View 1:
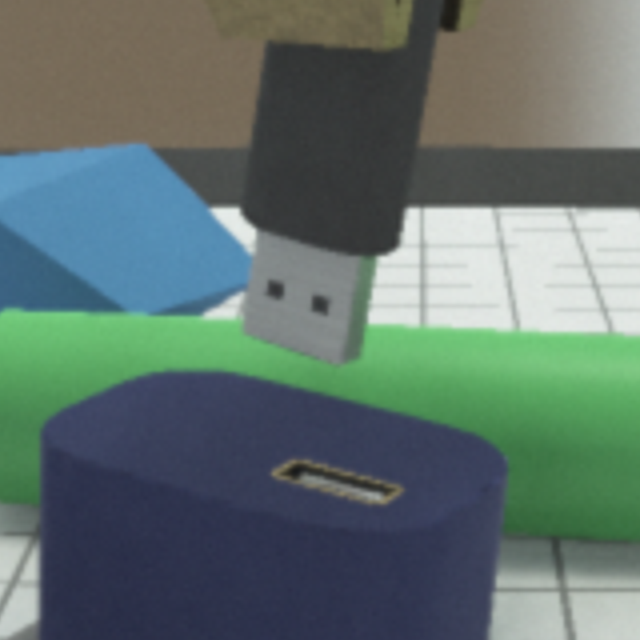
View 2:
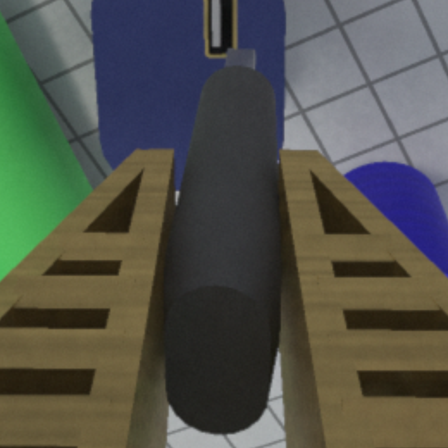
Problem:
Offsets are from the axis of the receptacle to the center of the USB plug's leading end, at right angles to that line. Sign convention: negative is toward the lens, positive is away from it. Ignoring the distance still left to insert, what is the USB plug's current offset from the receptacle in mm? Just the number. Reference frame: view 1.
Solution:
-1.5

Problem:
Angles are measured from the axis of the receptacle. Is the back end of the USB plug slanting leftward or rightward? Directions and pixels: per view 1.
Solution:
It slants rightward.

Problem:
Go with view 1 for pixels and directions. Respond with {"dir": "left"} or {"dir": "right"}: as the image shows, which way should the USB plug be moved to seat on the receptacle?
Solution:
{"dir": "right"}

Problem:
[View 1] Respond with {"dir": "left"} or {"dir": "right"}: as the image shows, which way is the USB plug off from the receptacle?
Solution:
{"dir": "left"}
